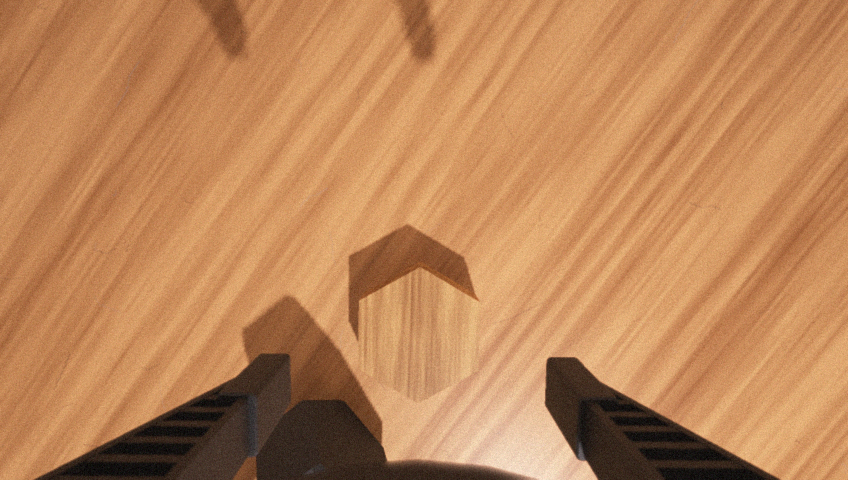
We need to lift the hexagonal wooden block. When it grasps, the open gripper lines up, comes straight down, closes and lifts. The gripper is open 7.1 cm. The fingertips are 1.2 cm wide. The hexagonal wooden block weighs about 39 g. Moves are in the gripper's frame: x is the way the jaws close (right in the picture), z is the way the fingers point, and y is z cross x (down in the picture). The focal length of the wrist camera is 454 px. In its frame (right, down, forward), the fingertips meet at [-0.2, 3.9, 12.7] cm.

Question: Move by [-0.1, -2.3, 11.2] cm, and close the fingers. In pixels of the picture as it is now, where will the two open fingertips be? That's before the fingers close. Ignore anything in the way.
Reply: [351, 251] and [487, 253]

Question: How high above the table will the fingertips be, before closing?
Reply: 0.6 cm

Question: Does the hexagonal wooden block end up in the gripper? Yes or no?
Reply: No

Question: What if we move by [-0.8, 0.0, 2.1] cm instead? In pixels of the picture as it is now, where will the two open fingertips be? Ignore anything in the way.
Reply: [286, 352] and [503, 355]

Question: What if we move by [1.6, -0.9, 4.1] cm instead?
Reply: [365, 312] and [558, 314]

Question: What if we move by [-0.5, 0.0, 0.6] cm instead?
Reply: [279, 370] and [521, 373]
